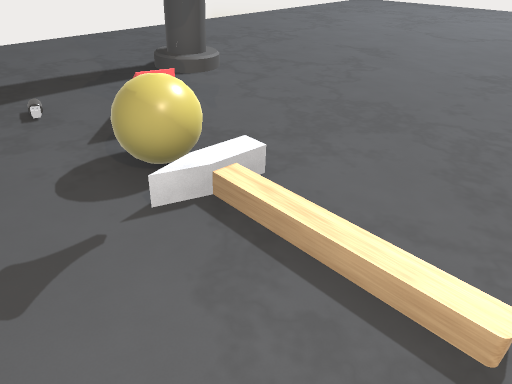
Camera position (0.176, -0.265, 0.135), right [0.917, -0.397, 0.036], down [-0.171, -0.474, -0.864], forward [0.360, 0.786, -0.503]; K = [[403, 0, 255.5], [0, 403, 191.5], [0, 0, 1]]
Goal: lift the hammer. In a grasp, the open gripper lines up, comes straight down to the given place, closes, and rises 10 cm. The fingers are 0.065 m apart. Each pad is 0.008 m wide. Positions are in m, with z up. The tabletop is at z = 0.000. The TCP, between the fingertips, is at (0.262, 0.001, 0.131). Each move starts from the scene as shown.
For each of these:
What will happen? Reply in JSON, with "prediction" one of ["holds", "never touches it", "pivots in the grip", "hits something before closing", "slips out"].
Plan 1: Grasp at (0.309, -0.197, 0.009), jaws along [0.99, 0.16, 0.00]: {"prediction": "pivots in the grip"}
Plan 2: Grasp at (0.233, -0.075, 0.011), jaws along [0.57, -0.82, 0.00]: {"prediction": "hits something before closing"}
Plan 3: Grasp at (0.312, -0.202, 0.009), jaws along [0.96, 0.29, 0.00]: {"prediction": "pivots in the grip"}
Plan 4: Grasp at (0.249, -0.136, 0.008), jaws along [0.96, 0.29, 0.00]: {"prediction": "hits something before closing"}
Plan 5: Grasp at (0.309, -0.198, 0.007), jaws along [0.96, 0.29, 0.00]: {"prediction": "pivots in the grip"}
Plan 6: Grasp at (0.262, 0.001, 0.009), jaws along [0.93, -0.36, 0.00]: {"prediction": "hits something before closing"}
